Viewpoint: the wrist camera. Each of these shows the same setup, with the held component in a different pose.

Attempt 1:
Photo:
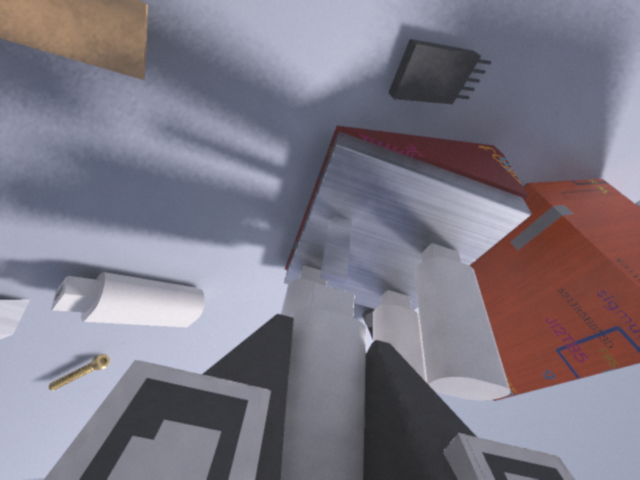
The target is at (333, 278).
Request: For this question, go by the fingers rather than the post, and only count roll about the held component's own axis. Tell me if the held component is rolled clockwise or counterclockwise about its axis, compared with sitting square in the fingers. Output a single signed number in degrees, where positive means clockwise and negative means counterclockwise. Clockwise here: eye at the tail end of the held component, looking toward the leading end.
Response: 0

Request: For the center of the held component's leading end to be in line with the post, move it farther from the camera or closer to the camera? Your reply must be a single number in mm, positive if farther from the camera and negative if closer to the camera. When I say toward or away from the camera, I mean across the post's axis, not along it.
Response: 0.0

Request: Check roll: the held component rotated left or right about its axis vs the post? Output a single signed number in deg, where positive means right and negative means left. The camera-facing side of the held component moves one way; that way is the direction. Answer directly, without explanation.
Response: 0

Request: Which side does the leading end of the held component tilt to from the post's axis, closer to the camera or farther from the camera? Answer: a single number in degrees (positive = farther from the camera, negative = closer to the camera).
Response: 0

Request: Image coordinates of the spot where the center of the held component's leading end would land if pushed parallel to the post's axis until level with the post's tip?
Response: (333, 278)

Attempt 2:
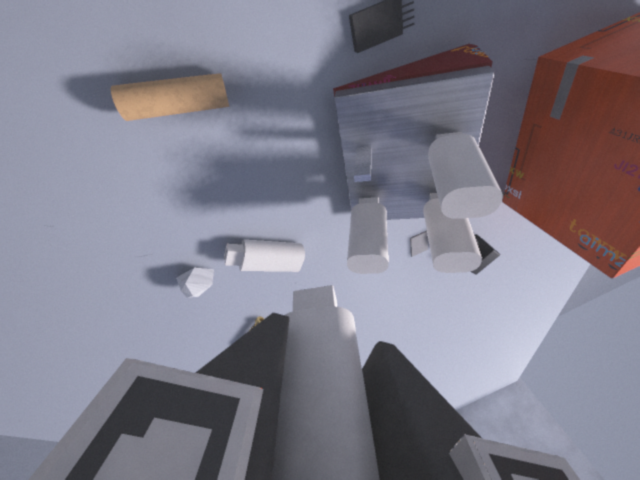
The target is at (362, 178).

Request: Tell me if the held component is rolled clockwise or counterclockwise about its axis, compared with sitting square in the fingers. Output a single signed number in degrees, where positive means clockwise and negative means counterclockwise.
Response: -28

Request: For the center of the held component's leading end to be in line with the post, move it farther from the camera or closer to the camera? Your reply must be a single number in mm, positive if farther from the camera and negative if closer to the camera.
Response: 3.2

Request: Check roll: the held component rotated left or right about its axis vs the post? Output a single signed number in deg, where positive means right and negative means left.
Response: 1

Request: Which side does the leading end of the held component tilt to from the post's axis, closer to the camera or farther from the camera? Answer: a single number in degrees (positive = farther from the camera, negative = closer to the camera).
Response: 6

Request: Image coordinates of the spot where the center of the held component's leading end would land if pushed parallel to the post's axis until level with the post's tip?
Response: (335, 169)

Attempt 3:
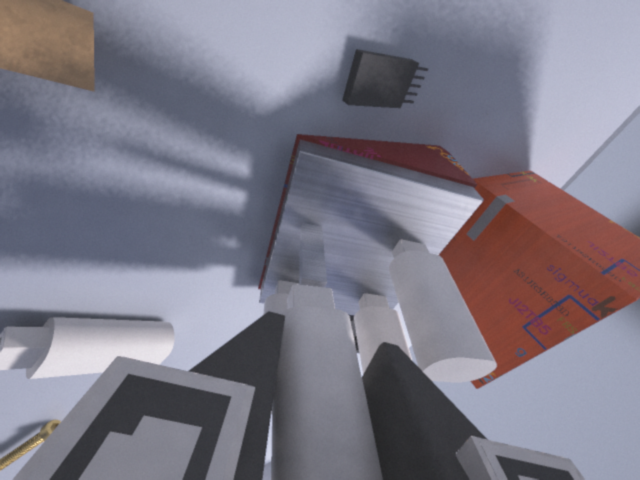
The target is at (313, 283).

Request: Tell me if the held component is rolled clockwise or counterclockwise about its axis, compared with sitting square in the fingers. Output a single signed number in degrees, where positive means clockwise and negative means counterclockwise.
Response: -1

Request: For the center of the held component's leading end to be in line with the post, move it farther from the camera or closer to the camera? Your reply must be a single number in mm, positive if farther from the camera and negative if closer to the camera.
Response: -0.5

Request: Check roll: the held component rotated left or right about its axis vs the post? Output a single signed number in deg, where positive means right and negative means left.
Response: 0

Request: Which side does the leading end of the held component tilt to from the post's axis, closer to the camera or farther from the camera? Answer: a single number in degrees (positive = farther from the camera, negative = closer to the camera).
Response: -1

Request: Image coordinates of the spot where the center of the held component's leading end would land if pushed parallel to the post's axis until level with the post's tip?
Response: (309, 285)

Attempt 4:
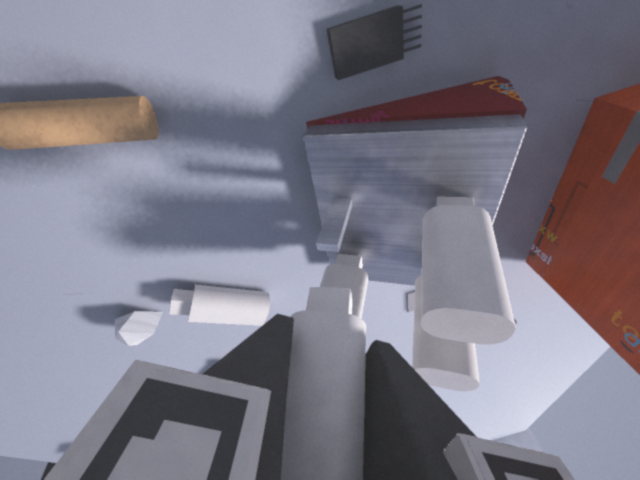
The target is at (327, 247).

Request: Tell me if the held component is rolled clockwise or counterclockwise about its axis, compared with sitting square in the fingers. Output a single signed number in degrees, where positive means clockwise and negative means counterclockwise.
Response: -24

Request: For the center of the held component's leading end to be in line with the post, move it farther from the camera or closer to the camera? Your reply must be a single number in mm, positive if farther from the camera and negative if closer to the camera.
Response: 2.0

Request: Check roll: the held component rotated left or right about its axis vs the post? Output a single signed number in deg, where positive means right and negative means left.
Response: 2

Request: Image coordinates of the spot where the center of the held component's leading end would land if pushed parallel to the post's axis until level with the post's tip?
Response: (343, 248)

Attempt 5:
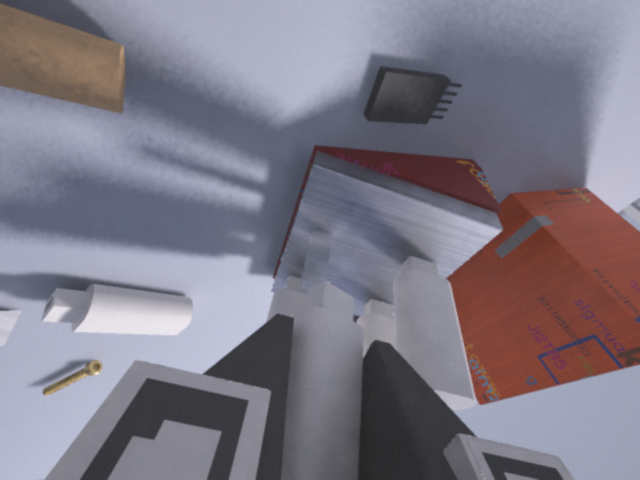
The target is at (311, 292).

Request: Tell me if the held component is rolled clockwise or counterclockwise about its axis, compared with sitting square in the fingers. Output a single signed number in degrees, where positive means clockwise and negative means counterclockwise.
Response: 26

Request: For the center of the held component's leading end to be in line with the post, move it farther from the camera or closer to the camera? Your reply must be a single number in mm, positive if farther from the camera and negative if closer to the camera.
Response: 7.0

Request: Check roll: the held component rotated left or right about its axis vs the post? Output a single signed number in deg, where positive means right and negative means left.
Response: 26

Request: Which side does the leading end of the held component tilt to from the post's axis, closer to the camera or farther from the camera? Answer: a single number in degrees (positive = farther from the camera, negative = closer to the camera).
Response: -3

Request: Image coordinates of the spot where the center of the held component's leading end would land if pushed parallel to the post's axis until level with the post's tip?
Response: (332, 283)

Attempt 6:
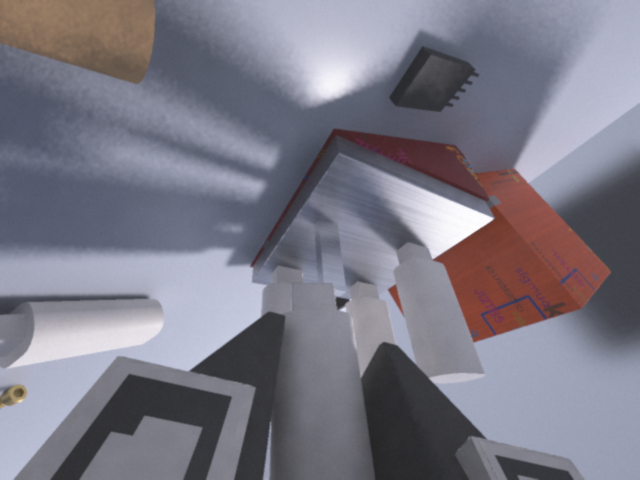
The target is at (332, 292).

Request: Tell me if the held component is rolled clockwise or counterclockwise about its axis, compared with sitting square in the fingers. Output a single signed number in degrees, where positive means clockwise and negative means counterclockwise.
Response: -9

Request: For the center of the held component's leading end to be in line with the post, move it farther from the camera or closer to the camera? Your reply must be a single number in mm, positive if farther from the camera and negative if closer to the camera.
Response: 3.7

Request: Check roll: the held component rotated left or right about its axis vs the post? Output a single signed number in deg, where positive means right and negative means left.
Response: -20

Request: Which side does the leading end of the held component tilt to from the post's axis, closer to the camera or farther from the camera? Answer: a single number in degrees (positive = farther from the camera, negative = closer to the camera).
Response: 2

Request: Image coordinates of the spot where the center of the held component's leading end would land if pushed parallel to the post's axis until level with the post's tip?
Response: (311, 288)

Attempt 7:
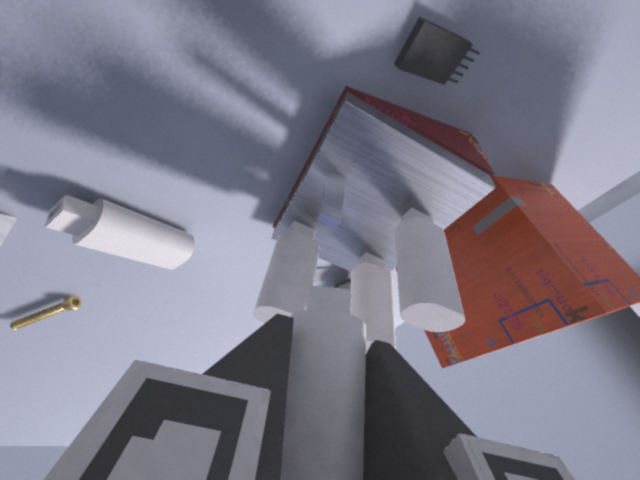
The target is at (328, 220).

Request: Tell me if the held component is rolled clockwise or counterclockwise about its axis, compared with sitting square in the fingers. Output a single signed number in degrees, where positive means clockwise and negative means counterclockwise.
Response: -20

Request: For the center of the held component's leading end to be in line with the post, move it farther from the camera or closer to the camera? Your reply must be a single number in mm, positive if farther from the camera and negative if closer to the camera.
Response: -4.1

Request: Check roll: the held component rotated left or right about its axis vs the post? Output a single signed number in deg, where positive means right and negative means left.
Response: -28

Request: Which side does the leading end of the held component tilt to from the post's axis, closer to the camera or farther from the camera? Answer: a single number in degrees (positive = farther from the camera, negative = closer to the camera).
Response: 0

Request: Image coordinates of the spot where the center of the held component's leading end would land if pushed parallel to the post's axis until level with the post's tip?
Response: (339, 230)

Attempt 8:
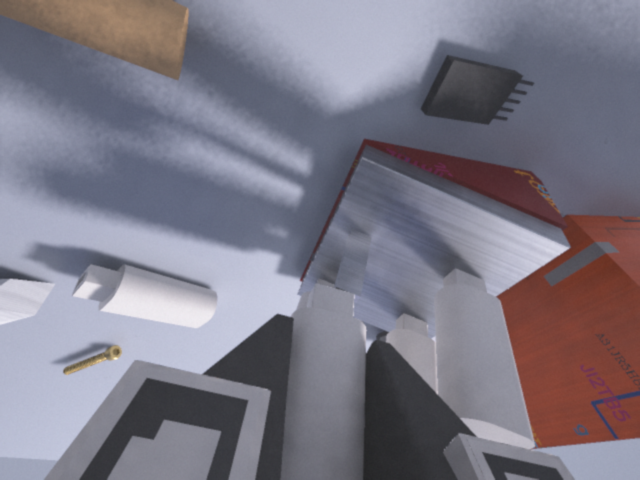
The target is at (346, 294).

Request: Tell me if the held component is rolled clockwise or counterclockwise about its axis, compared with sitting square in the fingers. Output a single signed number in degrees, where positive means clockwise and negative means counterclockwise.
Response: 0

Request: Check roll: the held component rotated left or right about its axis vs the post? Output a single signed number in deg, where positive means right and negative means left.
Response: 0

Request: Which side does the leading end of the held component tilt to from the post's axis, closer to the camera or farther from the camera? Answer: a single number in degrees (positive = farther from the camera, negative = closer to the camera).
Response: -2

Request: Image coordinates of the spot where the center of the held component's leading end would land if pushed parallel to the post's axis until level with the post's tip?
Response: (332, 291)
